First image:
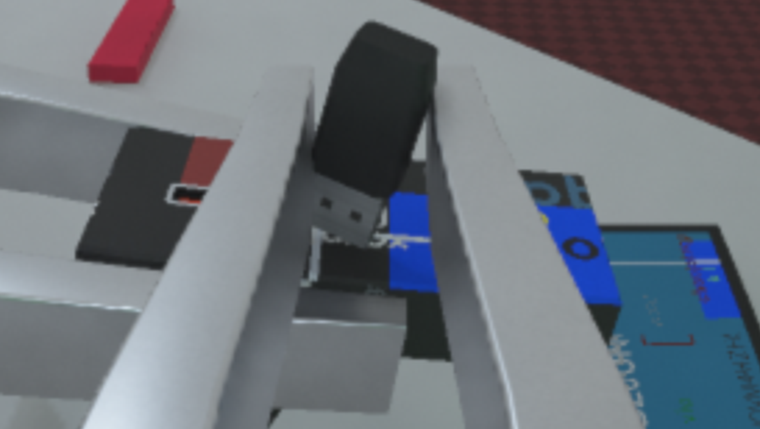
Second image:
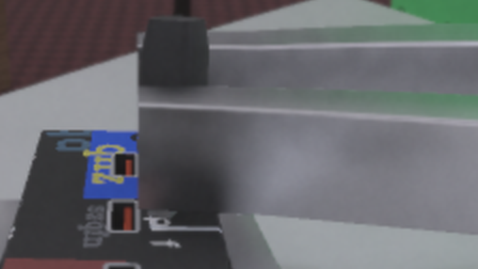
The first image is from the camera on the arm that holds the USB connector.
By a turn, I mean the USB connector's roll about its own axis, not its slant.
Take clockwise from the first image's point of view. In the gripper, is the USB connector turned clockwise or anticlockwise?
Clockwise
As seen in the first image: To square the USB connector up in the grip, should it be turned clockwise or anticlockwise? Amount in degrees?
Anticlockwise, 19.7°
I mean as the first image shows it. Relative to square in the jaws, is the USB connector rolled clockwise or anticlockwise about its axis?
Clockwise
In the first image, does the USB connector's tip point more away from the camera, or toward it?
Away
